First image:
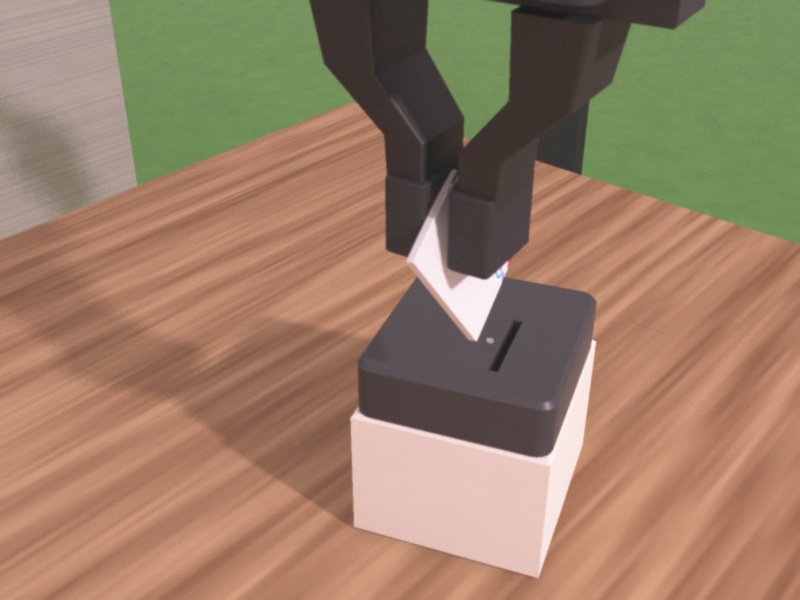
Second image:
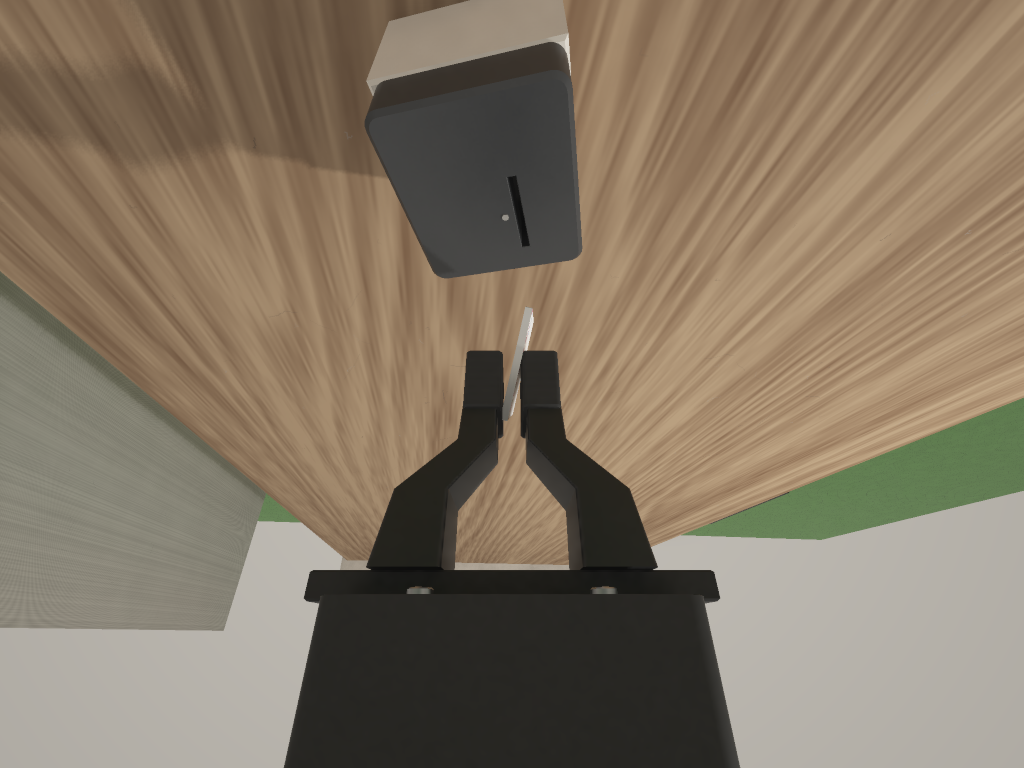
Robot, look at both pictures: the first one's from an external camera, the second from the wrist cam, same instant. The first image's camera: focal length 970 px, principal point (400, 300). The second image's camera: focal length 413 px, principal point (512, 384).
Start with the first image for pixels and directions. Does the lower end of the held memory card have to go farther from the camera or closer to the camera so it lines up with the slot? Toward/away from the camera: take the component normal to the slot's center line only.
Farther
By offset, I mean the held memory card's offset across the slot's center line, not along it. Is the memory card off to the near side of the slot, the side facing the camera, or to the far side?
near
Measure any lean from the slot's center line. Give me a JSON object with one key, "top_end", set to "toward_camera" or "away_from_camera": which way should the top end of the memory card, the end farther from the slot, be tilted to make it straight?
{"top_end": "away_from_camera"}
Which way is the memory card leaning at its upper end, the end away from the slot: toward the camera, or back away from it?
Toward the camera
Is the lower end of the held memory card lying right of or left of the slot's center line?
Left
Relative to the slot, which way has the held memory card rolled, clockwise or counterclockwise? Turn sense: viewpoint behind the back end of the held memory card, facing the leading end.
Clockwise
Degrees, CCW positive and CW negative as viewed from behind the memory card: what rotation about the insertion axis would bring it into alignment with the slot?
11.0°
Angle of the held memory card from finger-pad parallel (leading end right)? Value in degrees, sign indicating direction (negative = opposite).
+12.7
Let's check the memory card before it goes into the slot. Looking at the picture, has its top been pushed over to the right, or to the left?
Left
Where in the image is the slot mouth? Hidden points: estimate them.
(505, 344)
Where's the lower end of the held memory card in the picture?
(491, 296)
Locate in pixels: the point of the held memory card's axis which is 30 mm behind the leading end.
(436, 220)
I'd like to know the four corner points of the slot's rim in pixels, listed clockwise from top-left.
(513, 319), (522, 321), (497, 371), (487, 369)
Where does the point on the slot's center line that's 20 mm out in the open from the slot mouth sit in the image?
(510, 278)
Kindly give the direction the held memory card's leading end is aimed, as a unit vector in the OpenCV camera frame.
[0.46, 0.53, 0.71]
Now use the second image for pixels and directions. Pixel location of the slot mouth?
(519, 214)
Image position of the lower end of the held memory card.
(529, 314)
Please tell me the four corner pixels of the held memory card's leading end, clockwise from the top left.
(525, 306), (532, 307), (533, 321), (527, 319)
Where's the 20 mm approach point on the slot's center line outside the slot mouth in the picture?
(520, 261)
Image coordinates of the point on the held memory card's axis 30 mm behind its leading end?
(508, 410)
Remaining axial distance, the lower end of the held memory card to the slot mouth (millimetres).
24.5 mm
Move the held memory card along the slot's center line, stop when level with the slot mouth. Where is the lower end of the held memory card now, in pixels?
(528, 258)
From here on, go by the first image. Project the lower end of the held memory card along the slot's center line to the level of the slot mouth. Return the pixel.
(486, 381)
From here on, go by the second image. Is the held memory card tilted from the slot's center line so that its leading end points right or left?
Right
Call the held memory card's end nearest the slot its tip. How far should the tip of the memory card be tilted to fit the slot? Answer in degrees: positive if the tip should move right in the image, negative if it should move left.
-14.1°
